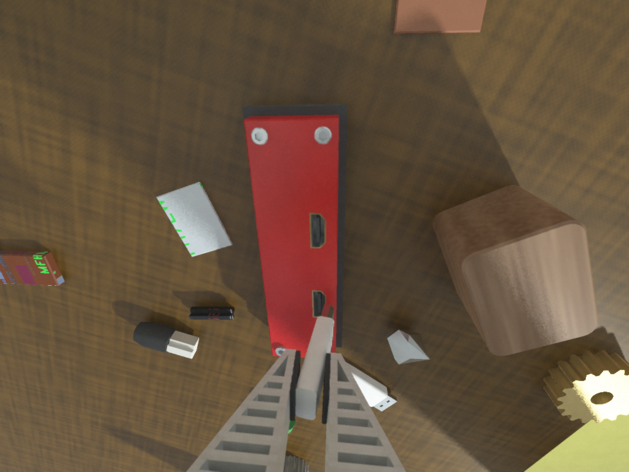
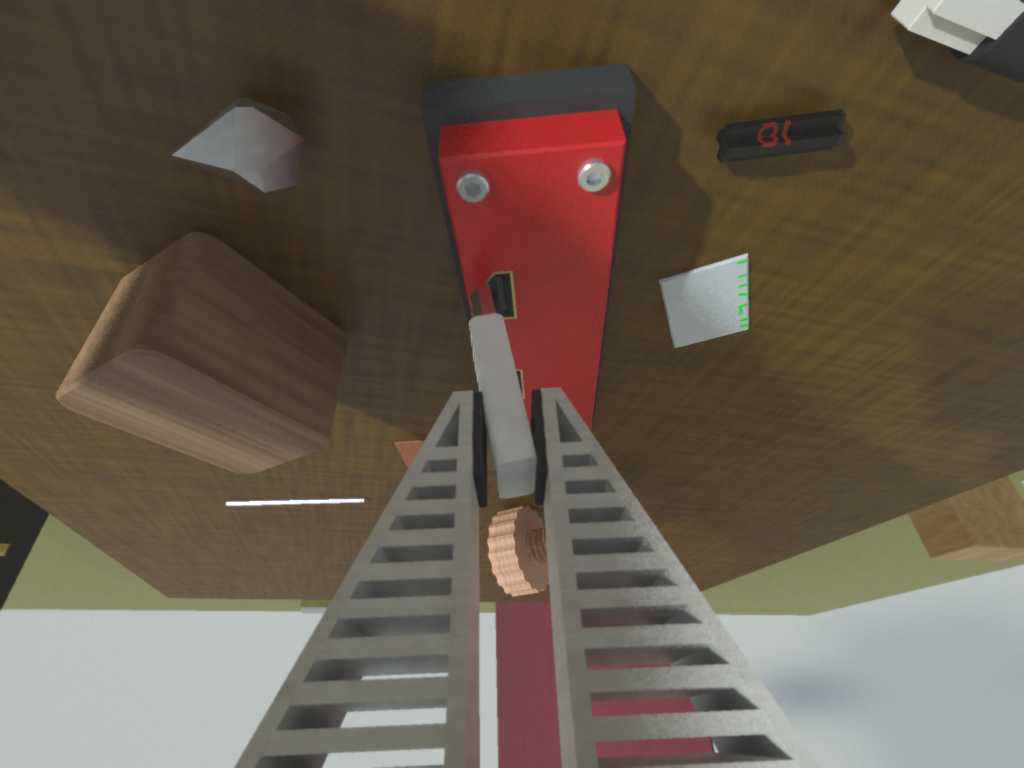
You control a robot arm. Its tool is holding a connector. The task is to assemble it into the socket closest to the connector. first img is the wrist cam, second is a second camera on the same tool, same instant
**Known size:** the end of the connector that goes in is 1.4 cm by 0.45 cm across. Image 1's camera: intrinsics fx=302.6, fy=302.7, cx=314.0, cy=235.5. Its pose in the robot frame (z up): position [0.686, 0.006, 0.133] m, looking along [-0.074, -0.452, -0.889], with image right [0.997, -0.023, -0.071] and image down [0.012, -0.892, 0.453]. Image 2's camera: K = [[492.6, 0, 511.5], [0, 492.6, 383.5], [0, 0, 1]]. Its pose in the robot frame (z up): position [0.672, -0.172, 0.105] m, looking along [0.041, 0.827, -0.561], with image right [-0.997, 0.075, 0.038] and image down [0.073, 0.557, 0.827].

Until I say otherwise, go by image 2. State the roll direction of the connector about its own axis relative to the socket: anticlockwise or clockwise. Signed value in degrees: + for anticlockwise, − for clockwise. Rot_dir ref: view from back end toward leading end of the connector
-4

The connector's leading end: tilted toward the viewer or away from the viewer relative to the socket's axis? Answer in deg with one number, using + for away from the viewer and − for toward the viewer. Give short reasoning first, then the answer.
Leading end at [481, 309]
30 mm back along its center line: [504, 419]
If it were straight, that would be at [481, 423]
The difference has a component of 1.8 px toward the viewer
At about 2.56 px/mm, that's 1.8 / 2.56 = 0.7 mm
Its back end leans asin(0.7 / 30) = 1° that way, so its leading end points away from the viewer
=> 1

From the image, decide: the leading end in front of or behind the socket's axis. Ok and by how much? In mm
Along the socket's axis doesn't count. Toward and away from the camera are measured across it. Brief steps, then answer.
Image 2: leading end at [481, 309], socket at [501, 296]
Image 1: leading end at [328, 315], socket at [319, 304]
Let g be the gap along the axis, d the offset away from image 2's camera, and s the offset to the right in image 2
s ≈ -4.7 mm
In image 2 it looks 2.6 mm out along the axis: 0.72 g + 0.7 d + 0.02 s = 2.6
In image 1 it looks 4.7 mm out along the axis: 0.64 g - 0.77 d - 0.01 s = 4.7
Solving: g = 5.3 mm, d = -1.6 mm
=> in front, 1.6 mm

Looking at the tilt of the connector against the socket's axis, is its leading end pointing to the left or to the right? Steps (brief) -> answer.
Leading end at [481, 309]
30 mm back along its center line: [504, 419]
If it were straight, that would be at [481, 423]
The difference has a component of 22.9 px to the right
At about 5.14 px/mm, that's 22.9 / 5.14 = 4.5 mm
Its back end leans asin(4.5 / 30) = 9° that way, so its leading end points to the left
=> left

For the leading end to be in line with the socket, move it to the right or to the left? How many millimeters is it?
right, 4.7 mm

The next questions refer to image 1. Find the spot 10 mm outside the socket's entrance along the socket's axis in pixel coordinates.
[318, 319]

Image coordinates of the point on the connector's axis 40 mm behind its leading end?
[307, 396]

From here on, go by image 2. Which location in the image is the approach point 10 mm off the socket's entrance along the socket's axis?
[502, 328]

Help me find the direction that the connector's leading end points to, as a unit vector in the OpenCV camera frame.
[-0.19, -0.80, 0.57]

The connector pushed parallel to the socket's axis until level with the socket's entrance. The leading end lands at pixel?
[481, 292]

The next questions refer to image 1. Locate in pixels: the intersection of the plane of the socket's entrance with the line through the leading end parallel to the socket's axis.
[329, 308]
